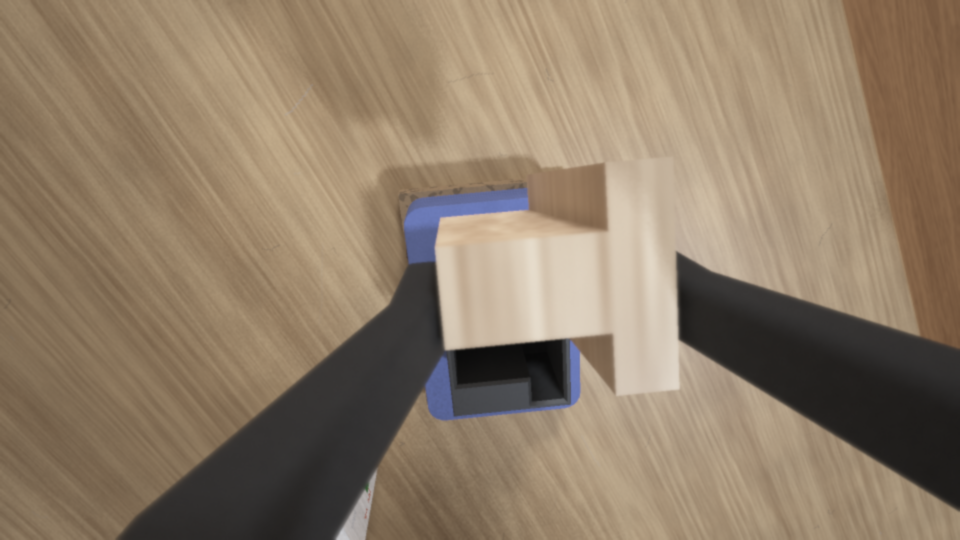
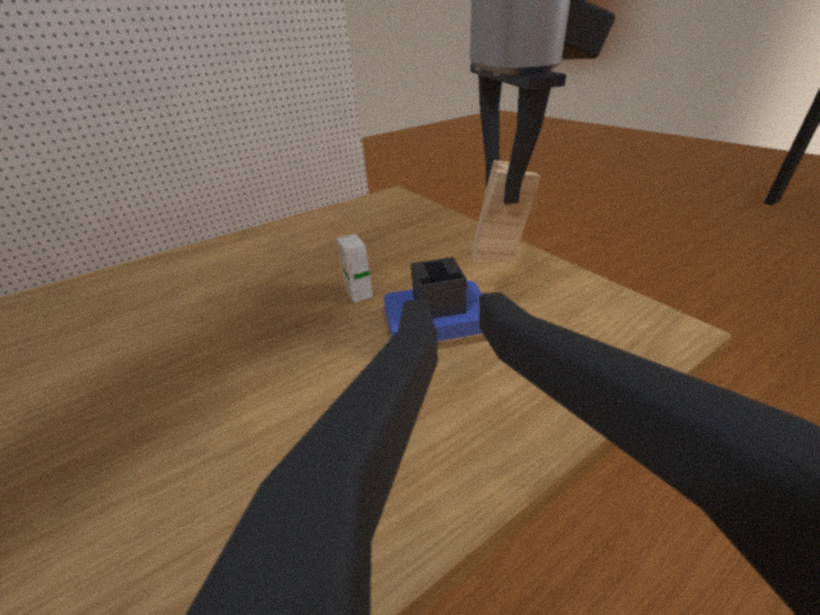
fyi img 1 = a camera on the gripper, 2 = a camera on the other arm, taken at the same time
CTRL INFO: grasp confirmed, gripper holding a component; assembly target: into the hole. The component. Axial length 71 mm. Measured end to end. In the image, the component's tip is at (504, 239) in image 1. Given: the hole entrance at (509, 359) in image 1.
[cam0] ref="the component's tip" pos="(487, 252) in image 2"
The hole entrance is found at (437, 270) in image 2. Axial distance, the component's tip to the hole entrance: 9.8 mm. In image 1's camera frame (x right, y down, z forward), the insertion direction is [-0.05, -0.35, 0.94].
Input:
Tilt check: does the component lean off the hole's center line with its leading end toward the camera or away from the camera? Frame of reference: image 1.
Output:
Away
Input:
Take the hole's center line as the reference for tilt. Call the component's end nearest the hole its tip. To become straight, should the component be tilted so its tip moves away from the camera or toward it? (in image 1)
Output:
It should be tilted so its tip moves toward the camera.
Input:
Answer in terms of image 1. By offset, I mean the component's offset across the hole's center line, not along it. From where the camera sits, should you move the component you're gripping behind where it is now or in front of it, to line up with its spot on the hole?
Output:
Behind
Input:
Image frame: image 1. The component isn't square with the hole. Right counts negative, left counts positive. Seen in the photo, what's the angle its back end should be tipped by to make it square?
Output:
3°
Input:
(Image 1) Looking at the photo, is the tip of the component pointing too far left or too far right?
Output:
It's pointing too far left.
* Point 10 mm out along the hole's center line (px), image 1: (513, 376)
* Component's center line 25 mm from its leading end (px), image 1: (516, 249)
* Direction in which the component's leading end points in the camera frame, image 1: [-0.06, -0.15, 0.99]
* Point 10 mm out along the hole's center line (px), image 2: (437, 260)
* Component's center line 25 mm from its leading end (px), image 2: (494, 225)
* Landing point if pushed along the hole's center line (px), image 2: (486, 262)
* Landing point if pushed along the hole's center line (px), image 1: (500, 229)
